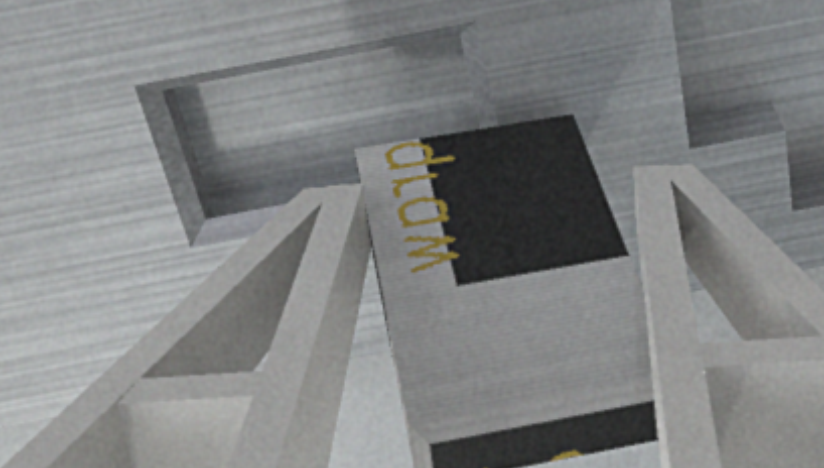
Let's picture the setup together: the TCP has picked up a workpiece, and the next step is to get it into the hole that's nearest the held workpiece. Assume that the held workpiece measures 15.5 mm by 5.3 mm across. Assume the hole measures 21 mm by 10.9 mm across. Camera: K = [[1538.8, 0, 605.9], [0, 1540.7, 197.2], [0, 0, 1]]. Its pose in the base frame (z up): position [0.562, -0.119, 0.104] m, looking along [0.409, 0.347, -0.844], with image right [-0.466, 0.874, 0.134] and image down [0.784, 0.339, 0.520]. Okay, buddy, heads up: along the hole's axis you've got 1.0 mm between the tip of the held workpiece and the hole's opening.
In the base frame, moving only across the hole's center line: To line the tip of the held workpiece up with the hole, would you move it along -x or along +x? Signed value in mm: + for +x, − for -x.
3.2
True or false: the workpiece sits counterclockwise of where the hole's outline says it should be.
False.
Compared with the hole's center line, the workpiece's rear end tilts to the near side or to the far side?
far side
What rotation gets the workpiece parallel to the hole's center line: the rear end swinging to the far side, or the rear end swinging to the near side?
near side
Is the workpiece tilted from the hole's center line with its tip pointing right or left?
left
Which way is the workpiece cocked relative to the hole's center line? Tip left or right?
left
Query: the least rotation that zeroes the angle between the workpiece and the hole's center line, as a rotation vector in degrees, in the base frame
[8, -3, 0]
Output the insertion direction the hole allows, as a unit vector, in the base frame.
[0.00, 0.00, -1.00]
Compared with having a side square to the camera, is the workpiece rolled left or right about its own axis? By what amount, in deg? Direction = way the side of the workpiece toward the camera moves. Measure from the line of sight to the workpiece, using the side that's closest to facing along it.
right, 8°
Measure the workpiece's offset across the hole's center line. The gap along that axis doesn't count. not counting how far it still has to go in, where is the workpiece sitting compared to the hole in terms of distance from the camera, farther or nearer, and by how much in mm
farther, 1.1 mm
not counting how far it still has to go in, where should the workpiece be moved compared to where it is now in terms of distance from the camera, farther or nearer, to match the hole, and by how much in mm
nearer, 1.1 mm
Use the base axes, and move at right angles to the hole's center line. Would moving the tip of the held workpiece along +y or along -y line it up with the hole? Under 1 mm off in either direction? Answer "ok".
-y
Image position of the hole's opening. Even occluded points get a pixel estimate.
(329, 138)
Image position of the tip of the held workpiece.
(465, 153)
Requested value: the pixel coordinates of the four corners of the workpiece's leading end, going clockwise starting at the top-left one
(368, 149), (557, 119), (559, 157), (374, 188)
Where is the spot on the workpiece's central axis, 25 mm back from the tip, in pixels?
(536, 398)
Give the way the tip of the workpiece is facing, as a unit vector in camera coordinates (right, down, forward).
[-0.24, -0.60, 0.77]
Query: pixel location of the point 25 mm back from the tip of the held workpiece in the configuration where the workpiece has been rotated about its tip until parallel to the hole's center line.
(490, 368)
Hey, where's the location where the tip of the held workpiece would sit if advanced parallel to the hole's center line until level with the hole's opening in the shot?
(465, 146)
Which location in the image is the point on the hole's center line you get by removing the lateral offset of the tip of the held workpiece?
(329, 145)
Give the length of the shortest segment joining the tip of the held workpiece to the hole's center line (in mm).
9.6 mm
